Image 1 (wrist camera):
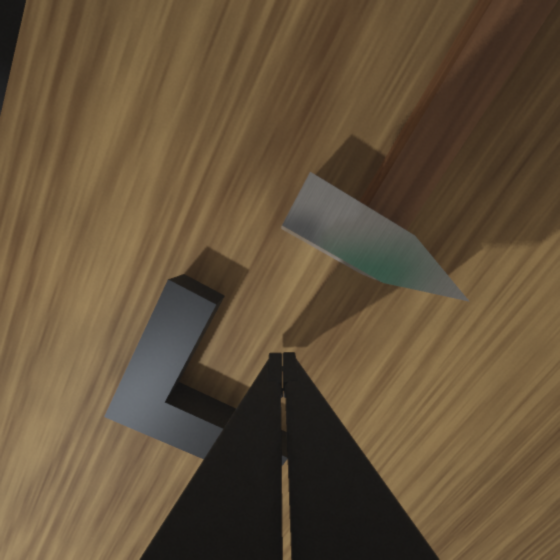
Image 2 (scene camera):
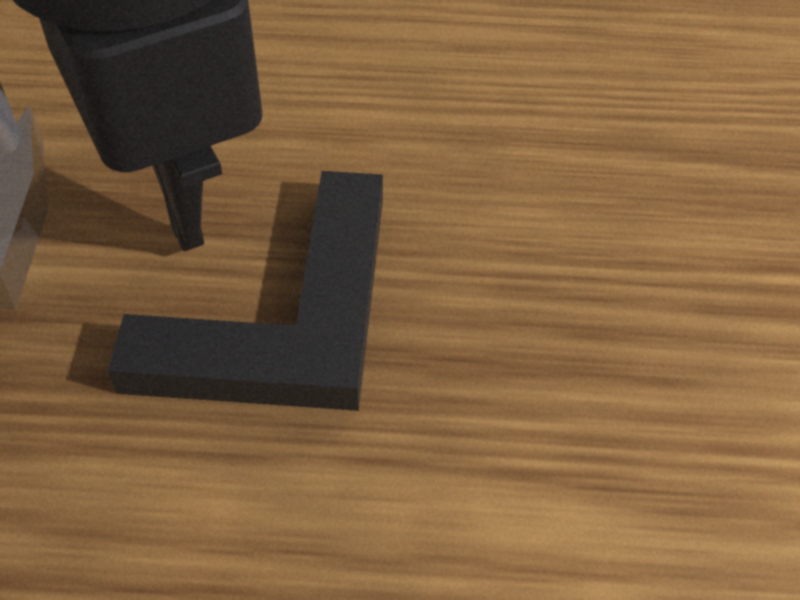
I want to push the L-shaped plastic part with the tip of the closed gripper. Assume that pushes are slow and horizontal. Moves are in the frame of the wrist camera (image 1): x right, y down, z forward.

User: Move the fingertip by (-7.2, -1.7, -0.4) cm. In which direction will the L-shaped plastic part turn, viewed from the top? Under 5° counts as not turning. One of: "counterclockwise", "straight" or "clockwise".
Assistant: counterclockwise
